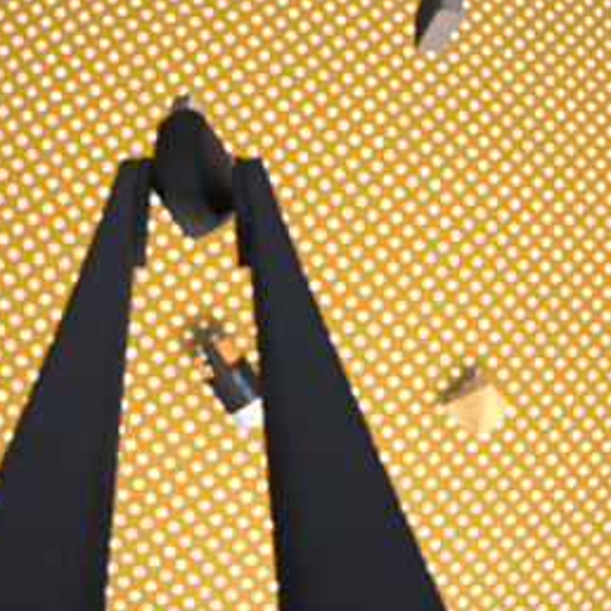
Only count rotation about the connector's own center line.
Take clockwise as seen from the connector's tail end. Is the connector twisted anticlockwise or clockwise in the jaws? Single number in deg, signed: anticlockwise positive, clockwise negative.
+31
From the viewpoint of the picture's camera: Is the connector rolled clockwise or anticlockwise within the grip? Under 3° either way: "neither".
Anticlockwise
